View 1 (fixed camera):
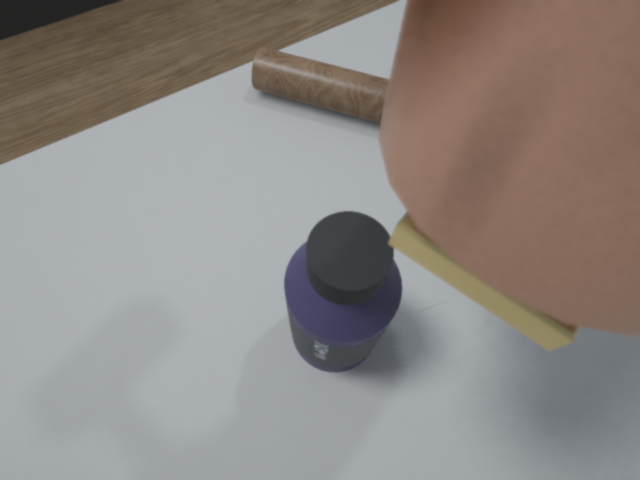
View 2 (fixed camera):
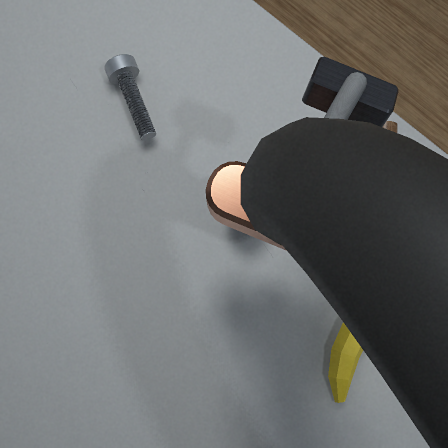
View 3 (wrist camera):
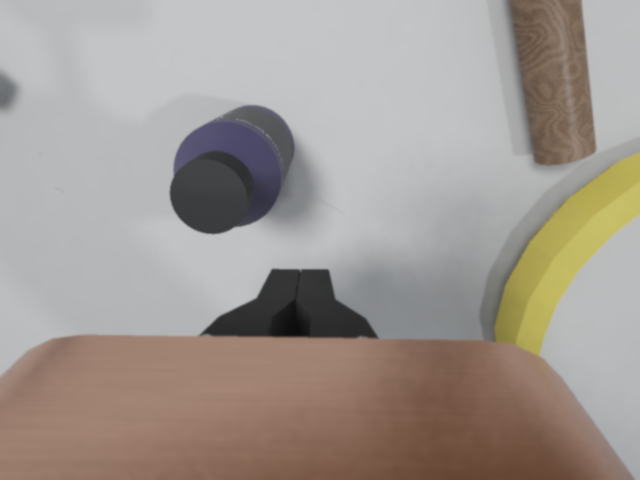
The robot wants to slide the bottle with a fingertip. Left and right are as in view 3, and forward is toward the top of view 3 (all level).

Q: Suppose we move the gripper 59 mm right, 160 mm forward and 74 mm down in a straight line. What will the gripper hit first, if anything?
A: Nothing
